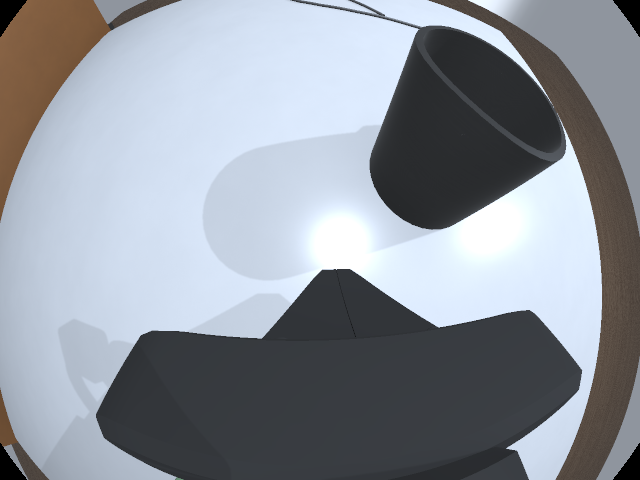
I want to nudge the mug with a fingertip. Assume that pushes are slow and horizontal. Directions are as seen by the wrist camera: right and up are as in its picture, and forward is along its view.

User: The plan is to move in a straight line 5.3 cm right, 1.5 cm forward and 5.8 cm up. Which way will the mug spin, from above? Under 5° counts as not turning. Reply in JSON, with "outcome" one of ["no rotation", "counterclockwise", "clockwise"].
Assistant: {"outcome": "no rotation"}

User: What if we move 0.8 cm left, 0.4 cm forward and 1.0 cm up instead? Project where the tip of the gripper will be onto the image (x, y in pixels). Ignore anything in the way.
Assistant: (318, 255)

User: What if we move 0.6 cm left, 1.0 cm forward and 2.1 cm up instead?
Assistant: (322, 231)
